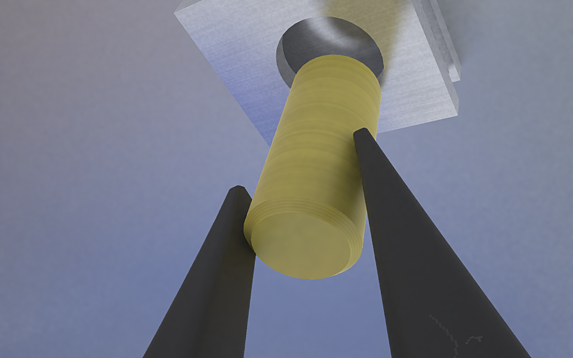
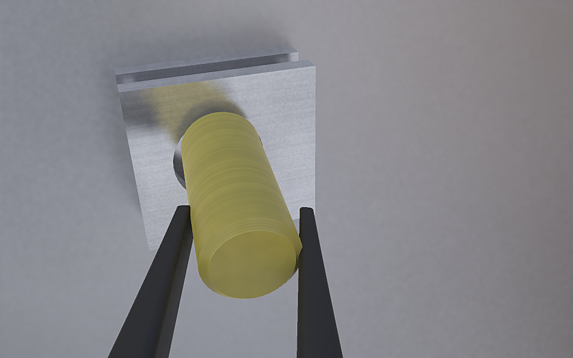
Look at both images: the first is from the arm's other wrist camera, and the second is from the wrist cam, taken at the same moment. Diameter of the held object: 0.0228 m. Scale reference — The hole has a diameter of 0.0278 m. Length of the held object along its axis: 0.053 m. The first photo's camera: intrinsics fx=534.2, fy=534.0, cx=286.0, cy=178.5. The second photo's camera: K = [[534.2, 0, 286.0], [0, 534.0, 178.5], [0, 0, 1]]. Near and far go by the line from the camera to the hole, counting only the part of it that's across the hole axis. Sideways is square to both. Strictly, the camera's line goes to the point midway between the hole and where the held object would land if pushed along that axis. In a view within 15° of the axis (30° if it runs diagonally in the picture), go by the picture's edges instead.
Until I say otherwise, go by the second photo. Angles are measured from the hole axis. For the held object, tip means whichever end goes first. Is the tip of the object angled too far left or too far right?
Too far right
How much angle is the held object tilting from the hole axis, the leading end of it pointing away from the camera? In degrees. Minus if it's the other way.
-1
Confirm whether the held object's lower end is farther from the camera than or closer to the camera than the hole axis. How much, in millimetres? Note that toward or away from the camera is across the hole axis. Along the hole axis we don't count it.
closer, 5.9 mm
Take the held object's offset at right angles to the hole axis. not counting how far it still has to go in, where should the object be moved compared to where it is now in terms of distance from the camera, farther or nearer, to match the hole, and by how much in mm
farther, 5.9 mm
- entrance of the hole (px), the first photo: x=328, y=65
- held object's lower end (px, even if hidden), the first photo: x=336, y=90
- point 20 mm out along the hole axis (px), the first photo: x=311, y=116
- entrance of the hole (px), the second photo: x=219, y=159
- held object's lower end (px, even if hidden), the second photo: x=219, y=144
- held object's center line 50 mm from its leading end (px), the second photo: x=250, y=255
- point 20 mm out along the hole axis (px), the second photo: x=235, y=191
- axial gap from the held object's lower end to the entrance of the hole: 2.5 mm
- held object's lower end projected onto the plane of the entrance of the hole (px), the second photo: x=218, y=140
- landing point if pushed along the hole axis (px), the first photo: x=338, y=84
